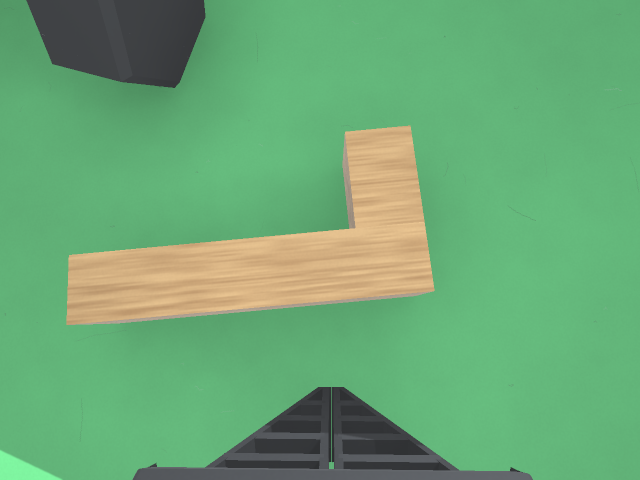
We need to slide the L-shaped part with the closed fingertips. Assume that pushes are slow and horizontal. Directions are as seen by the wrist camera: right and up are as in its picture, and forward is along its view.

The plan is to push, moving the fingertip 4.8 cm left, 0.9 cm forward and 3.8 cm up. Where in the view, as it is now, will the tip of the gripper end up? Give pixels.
[198, 279]

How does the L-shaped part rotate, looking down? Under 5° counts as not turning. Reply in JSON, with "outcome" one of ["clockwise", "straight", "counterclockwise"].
{"outcome": "clockwise"}
